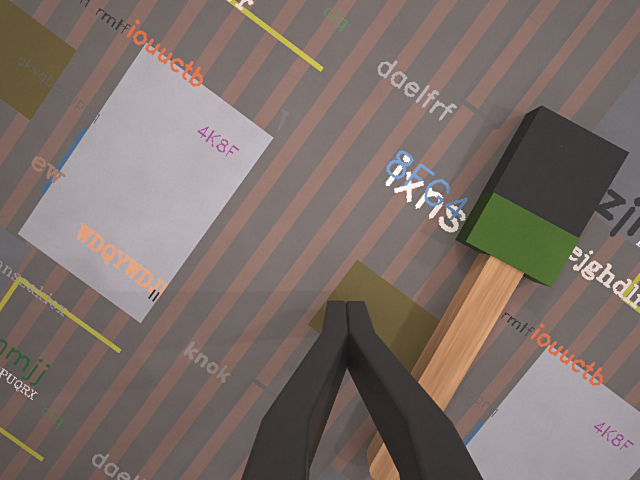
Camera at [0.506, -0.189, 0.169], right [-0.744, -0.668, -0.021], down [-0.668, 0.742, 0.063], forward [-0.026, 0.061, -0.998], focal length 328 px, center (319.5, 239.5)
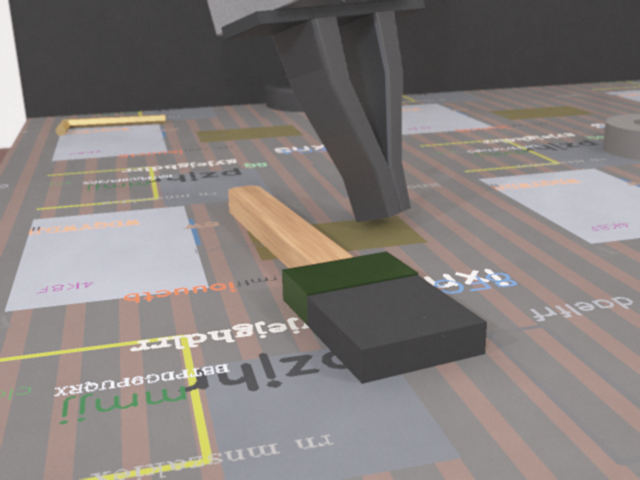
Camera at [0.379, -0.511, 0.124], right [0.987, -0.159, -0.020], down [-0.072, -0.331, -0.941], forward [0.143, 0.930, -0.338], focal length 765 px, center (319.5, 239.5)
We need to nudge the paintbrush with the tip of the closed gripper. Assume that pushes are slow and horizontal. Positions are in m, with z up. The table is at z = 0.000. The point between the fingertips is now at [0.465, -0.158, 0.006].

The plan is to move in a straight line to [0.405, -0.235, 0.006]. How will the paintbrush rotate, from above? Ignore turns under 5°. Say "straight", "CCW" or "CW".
CCW
